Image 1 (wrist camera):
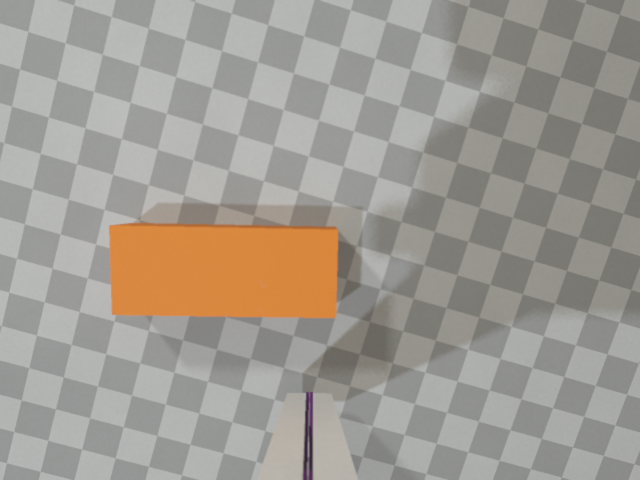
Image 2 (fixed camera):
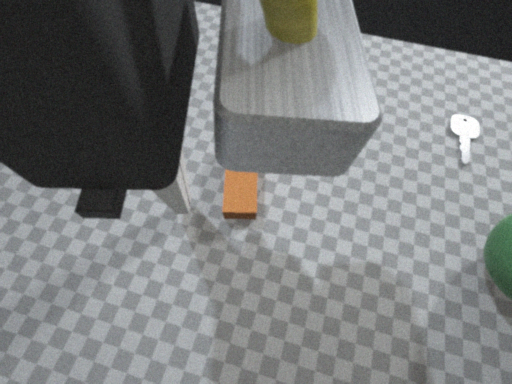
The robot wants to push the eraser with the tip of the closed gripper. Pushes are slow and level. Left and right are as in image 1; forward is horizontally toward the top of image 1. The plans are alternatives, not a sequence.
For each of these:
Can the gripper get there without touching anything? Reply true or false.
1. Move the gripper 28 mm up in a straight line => true
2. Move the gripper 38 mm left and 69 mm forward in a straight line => false
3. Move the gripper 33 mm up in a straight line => true
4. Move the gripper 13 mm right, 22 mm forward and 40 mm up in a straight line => true
